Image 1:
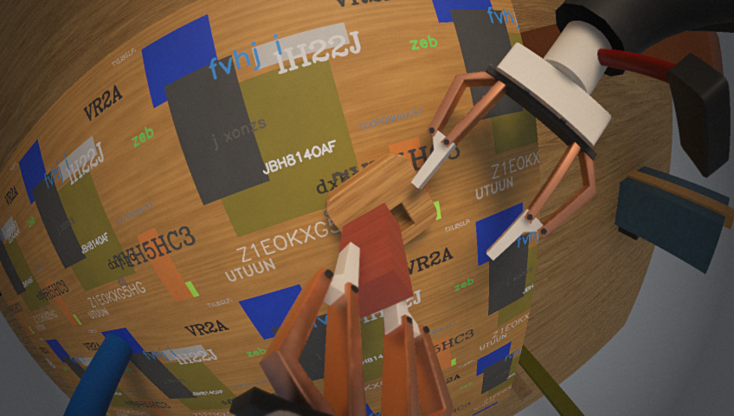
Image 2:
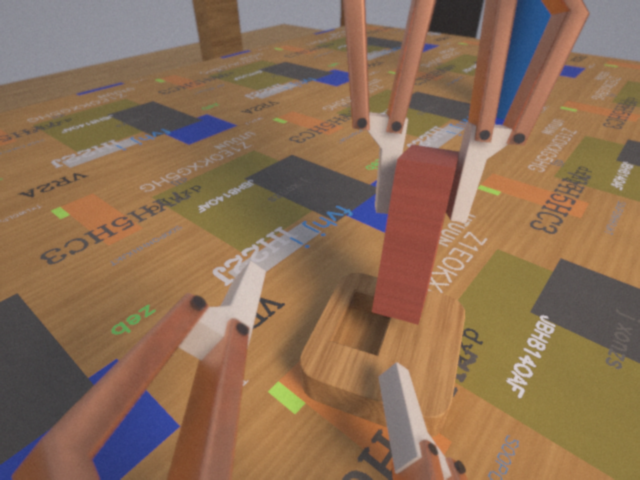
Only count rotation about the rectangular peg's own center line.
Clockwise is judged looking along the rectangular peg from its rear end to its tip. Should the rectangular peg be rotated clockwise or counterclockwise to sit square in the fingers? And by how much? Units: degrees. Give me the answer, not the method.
counterclockwise, 17 degrees
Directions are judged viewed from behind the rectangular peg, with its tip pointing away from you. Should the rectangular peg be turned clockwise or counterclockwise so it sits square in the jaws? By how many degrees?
counterclockwise, 17 degrees
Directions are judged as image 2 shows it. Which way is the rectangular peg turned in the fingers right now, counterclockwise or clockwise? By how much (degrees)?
clockwise, 17 degrees
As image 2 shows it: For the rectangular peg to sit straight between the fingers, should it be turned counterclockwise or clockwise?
counterclockwise
